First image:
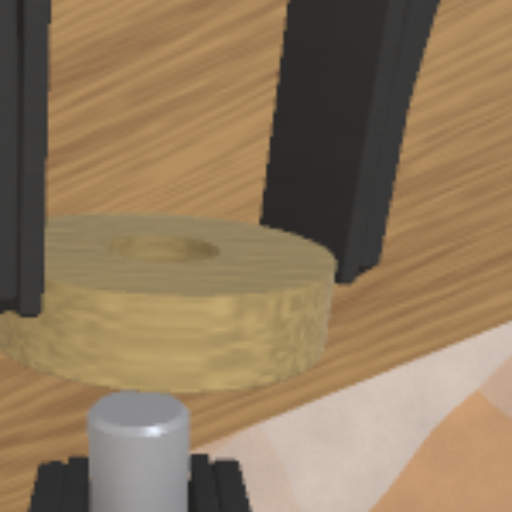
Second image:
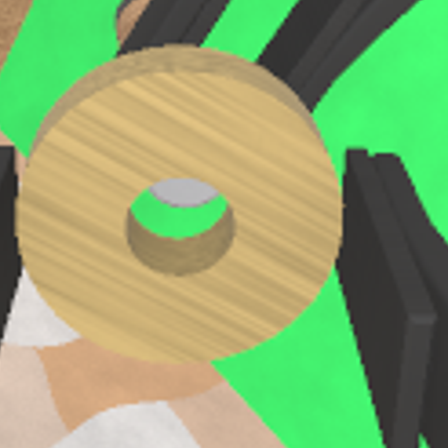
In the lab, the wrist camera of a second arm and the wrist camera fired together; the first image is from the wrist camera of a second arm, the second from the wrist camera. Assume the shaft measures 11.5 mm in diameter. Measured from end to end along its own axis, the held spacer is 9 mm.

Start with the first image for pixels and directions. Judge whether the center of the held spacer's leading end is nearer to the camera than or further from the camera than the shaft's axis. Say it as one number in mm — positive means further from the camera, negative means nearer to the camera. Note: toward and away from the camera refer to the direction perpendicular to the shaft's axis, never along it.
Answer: 0.3

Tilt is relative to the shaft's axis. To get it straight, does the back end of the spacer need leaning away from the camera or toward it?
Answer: Toward the camera
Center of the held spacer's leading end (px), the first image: (157, 333)
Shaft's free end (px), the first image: (138, 407)
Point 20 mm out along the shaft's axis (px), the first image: (135, 226)
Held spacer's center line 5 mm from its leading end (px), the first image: (159, 287)
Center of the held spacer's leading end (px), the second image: (178, 192)
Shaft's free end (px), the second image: (187, 169)
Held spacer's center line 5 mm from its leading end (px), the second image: (179, 211)
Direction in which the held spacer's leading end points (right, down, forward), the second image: [-0.02, -0.45, 0.89]
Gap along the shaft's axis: 8.5 mm
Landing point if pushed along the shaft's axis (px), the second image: (171, 163)
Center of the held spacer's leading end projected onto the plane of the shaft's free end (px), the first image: (157, 406)
